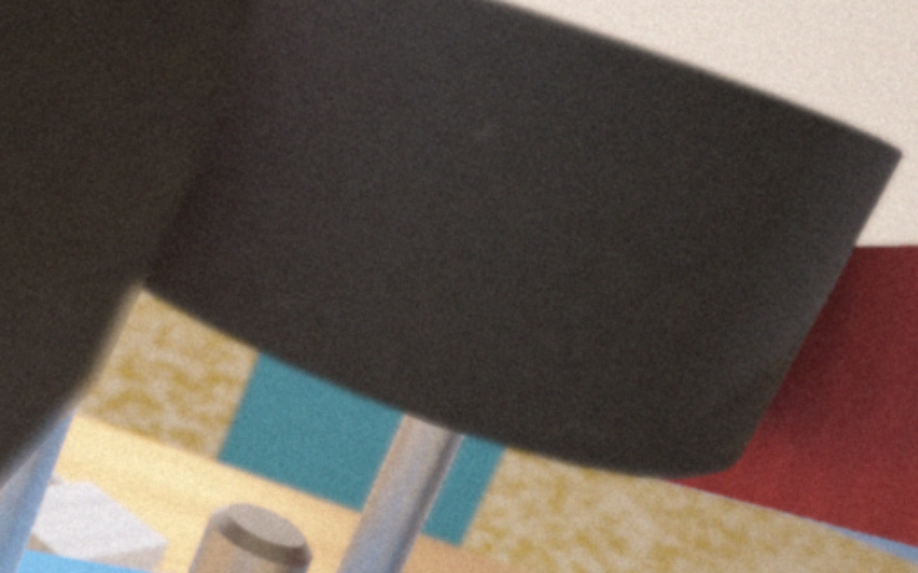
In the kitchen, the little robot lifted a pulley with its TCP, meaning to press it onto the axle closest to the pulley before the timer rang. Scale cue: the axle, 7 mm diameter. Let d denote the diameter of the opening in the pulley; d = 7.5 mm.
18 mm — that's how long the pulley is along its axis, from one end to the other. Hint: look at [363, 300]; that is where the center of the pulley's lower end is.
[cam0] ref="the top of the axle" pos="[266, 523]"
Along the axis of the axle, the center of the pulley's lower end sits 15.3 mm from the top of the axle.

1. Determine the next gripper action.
Tilt the pulley's upper end 2° further from the camera, pivoting on its bottom. Shift the pulley 3.6 mm nearer to the camera. Then guide it straight on.
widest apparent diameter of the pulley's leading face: 750 px
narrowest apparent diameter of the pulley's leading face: 149 px
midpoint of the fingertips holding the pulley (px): [318, 265]
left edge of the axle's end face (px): [228, 506]
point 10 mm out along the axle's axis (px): [324, 384]
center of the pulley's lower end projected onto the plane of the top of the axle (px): [276, 507]
